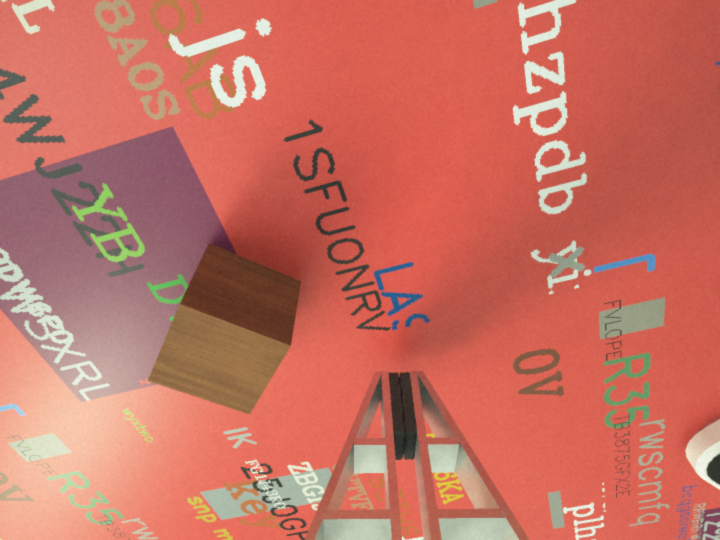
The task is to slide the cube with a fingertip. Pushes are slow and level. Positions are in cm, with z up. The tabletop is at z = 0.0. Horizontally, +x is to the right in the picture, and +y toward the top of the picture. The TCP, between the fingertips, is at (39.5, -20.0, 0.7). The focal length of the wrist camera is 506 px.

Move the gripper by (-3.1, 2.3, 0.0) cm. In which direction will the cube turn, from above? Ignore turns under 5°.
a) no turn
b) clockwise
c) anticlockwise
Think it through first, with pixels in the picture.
The push goes from (398, 384) to (255, 308).
In the picture, it goes mostly left.
The center of mass is at (229, 327). Projected to the push's height, it's at (232, 316).
The push's line passes above the center of mass.
Pushing left, above the center of mass, turns it counterclockwise.
Answer: c

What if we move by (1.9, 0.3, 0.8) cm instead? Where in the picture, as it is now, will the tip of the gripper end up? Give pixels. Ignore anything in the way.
(488, 401)
